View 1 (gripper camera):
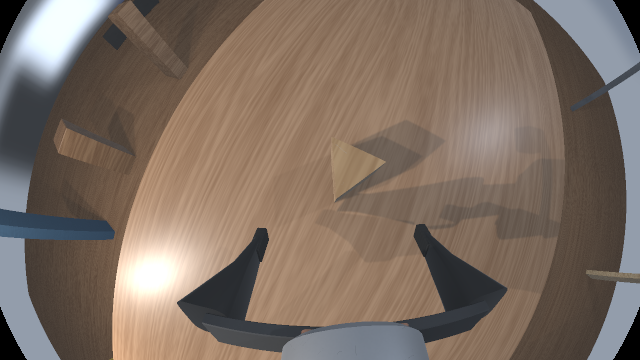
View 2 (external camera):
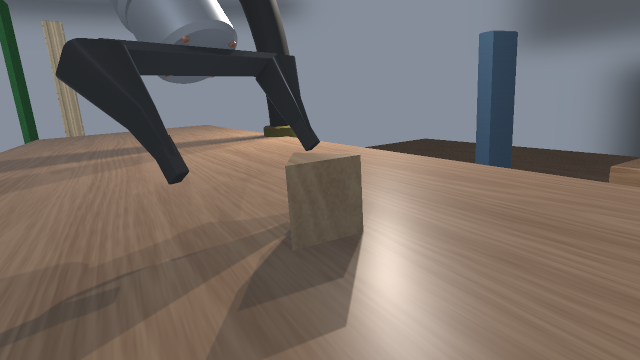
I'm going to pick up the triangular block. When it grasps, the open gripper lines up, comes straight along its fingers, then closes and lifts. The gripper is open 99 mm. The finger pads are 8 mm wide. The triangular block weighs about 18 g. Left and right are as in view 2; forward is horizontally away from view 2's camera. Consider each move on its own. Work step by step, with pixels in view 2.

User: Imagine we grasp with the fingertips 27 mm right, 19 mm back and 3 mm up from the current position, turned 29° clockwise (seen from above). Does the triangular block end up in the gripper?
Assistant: Open fingertips: (208, 169) and (381, 146)
Their height above the table: 39 mm
Way in: clear.
The fingers overlap it by 5 mm from their tips.
They meet a corner or a slope.
That's too steep for friction to hold.
Answer: No

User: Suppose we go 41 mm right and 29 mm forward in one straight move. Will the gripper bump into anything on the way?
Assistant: Path of the gripper's tip: (259, 159) to (327, 148)
Height above the table: 36 mm to 36 mm
Nothing is in the way.
Answer: No
